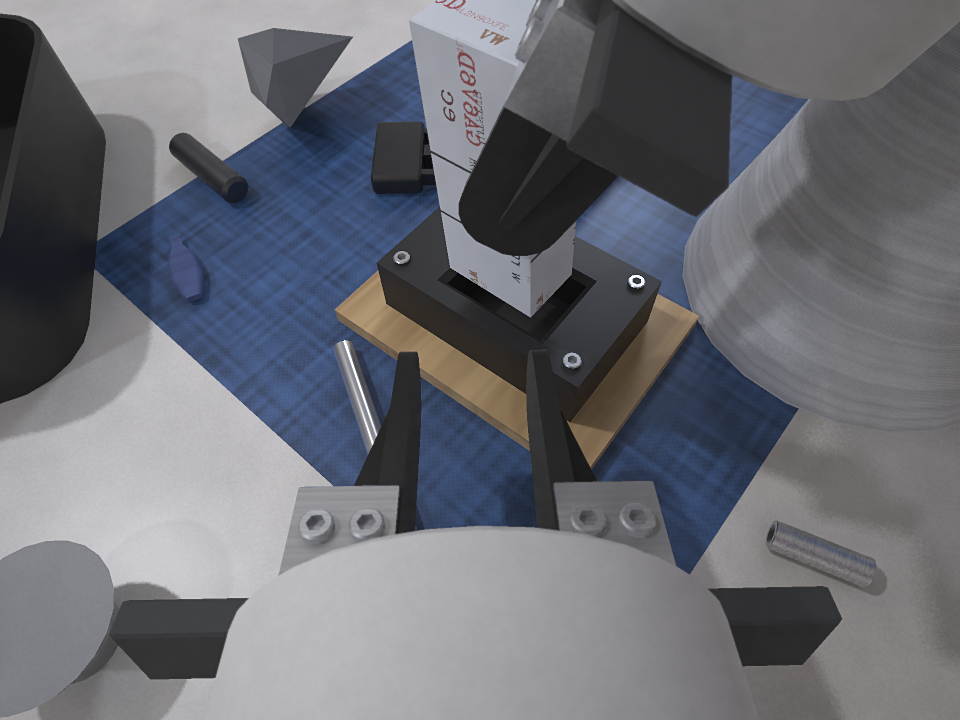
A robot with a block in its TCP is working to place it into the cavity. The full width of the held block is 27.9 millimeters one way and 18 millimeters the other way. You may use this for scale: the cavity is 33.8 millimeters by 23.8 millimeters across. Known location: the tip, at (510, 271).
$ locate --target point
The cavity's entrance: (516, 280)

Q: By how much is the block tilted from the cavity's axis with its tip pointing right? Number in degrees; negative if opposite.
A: +2.9

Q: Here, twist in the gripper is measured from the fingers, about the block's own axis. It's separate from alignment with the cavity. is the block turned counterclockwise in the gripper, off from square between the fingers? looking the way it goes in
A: no

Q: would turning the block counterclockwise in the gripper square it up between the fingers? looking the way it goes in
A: yes

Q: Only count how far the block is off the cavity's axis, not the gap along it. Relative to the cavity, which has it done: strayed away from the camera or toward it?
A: toward

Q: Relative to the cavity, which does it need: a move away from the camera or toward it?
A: away

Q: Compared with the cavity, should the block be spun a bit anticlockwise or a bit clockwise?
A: anticlockwise
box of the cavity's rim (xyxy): [446, 231, 587, 335]
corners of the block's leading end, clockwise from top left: (450, 268), (491, 230), (571, 275), (530, 318)
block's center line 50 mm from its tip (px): (503, 113)
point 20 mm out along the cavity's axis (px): (519, 232)
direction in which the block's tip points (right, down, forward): [0.07, 0.53, 0.84]
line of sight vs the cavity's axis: 39.8 deg
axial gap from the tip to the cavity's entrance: 11.2 mm
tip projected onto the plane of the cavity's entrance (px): (509, 297)
